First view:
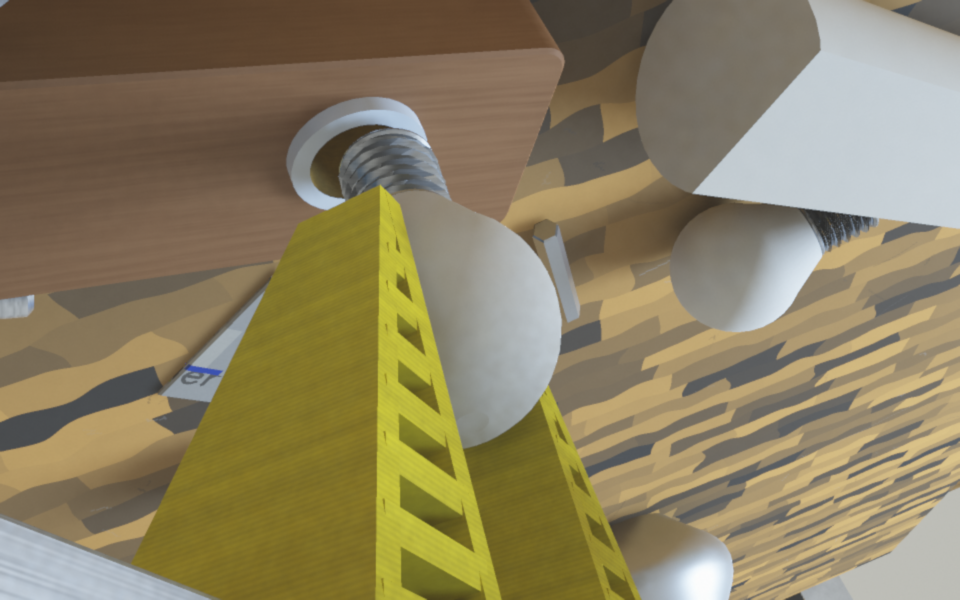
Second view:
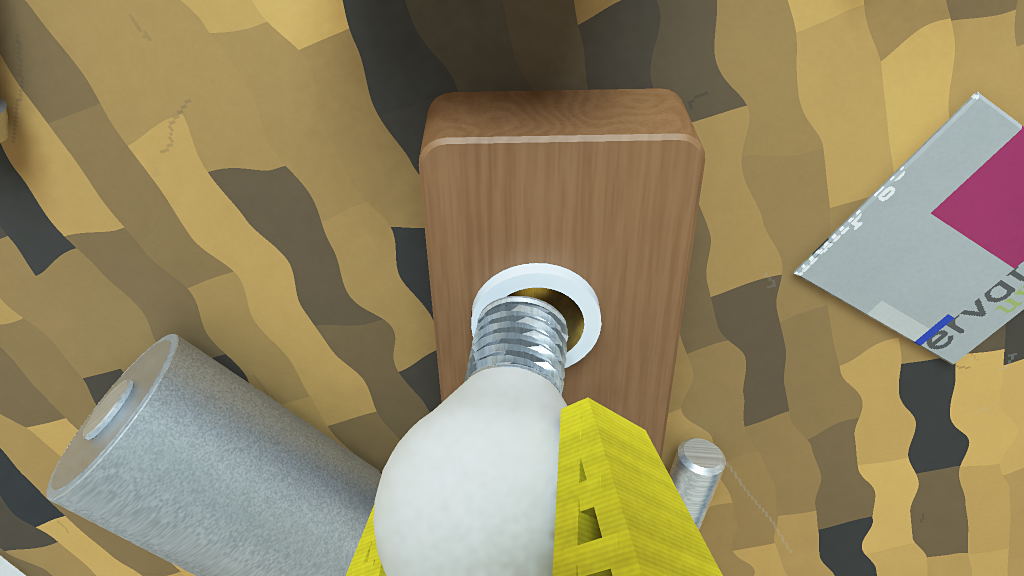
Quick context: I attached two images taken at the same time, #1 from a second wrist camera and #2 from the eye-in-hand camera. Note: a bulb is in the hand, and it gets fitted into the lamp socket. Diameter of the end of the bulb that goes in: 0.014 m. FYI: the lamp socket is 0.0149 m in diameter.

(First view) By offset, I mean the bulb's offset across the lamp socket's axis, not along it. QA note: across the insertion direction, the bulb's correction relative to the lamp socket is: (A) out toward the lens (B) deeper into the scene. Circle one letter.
B
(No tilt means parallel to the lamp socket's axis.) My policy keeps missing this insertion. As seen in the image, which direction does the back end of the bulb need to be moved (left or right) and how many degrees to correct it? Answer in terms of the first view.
Right, 4 degrees
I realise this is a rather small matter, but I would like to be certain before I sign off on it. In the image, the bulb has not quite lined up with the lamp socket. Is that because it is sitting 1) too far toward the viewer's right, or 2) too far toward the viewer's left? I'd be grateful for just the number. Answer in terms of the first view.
1
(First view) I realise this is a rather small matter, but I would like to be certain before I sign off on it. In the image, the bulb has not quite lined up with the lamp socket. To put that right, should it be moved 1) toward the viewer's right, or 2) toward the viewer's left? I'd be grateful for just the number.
2
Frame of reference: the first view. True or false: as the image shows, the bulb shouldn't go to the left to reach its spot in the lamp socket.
False
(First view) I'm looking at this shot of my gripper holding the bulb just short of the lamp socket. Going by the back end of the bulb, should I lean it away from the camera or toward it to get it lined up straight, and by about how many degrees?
Away from the camera, 10°
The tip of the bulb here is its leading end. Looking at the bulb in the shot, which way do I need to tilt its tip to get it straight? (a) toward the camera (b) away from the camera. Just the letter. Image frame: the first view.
a
